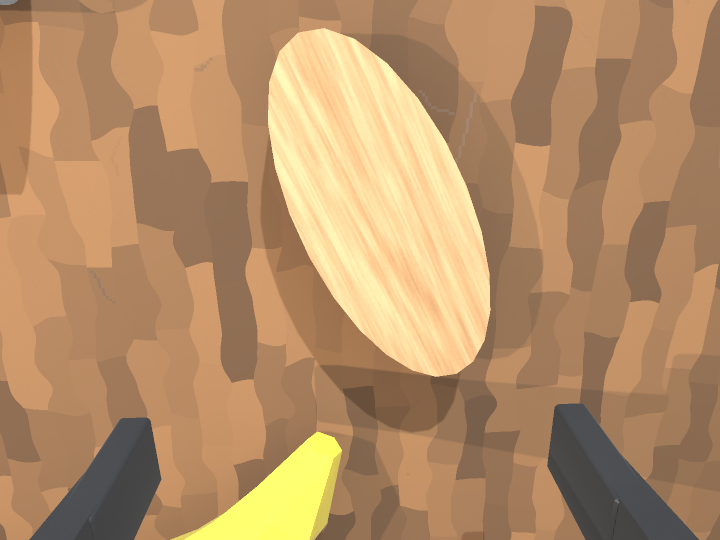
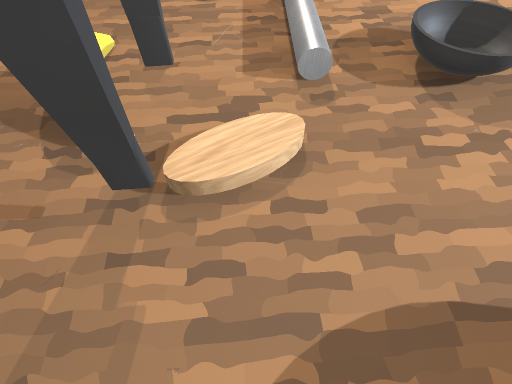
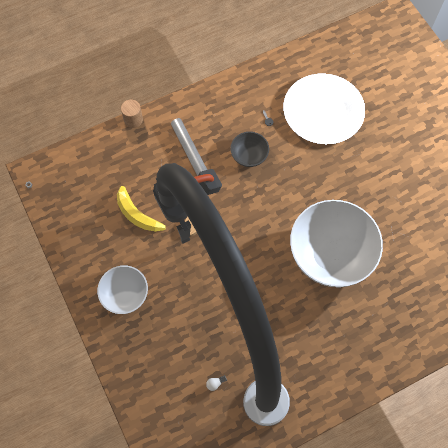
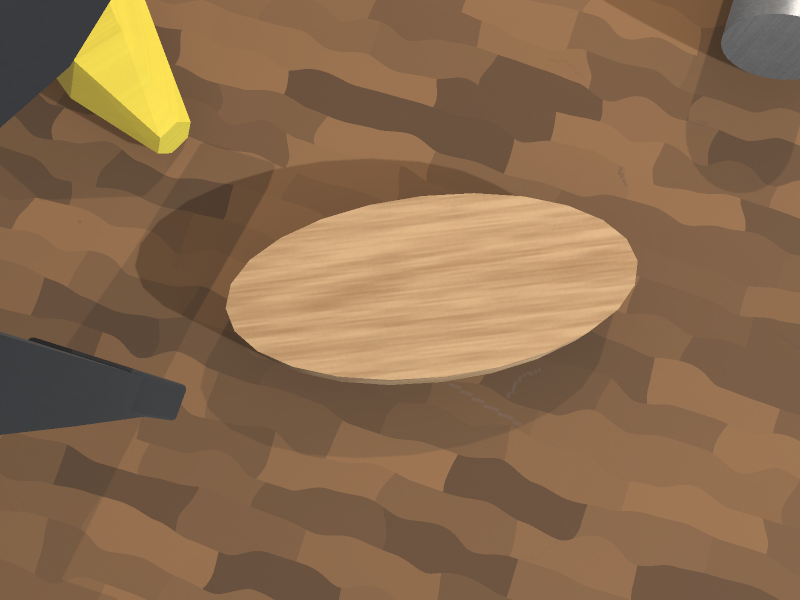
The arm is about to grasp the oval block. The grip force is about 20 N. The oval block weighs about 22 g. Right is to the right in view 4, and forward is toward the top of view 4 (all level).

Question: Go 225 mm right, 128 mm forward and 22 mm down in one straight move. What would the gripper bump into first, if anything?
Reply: The solid steel rod
